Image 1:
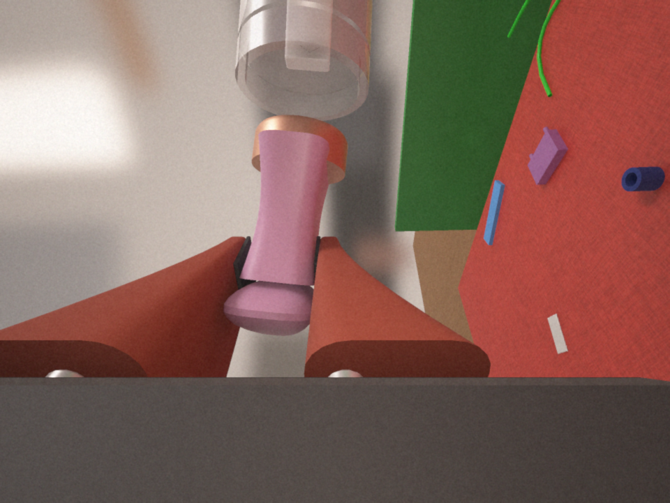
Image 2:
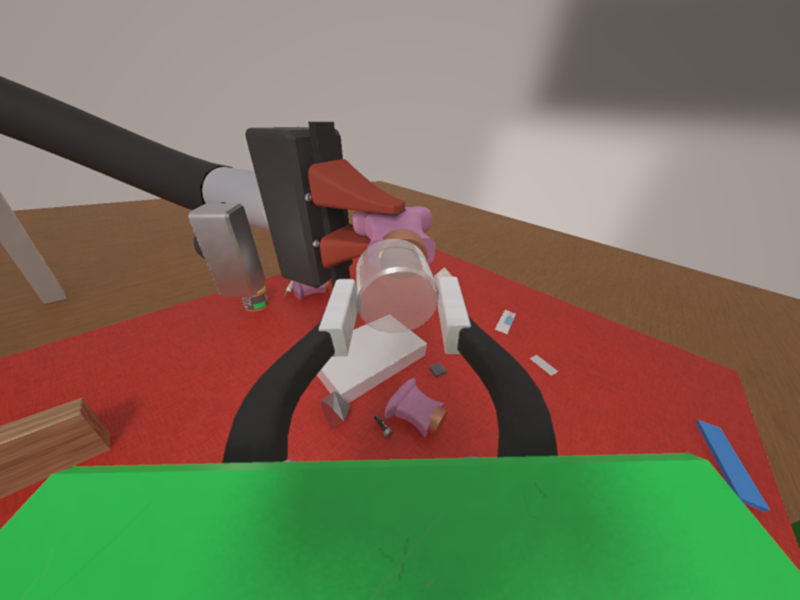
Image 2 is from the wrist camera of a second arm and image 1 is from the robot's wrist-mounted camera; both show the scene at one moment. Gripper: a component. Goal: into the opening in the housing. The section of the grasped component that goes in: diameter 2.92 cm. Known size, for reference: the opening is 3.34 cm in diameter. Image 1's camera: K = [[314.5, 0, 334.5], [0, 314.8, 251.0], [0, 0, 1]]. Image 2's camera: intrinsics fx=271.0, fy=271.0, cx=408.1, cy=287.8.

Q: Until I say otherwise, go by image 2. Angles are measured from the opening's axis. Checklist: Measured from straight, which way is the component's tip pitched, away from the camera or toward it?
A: The tip is pitched 3.3° away from the camera.
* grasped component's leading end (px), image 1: x=302, y=137
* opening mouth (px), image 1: x=303, y=89
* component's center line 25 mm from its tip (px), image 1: x=293, y=214
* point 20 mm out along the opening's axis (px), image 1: x=299, y=155
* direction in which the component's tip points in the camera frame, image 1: [0.11, -0.99, 0.08]
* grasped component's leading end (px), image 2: x=403, y=260
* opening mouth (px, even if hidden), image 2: x=392, y=271
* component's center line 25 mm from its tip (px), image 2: x=398, y=239
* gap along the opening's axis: 11 mm
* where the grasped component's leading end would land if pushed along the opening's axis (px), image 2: x=406, y=270
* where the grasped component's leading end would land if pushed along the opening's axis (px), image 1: x=304, y=103
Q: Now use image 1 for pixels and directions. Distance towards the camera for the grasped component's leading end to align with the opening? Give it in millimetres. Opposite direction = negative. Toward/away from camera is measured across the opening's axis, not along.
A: 8
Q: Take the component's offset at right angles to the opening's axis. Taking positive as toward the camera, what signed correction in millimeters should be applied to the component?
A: +8 mm
